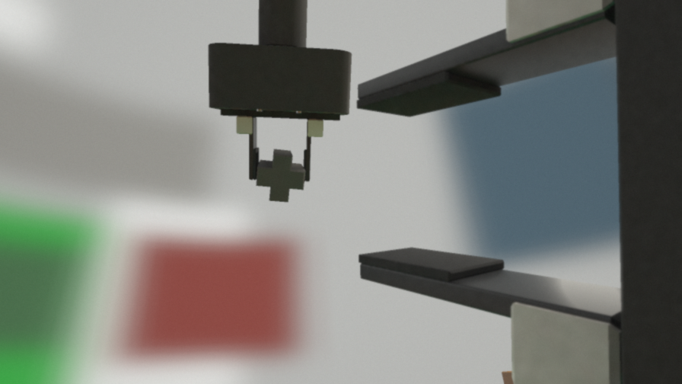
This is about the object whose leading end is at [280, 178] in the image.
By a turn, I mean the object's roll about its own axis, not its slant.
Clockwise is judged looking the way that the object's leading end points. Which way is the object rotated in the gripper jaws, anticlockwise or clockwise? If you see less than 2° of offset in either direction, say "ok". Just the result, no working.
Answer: Anticlockwise
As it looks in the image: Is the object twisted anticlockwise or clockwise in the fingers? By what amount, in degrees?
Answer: Clockwise, 4°
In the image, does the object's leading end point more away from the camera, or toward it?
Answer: Toward
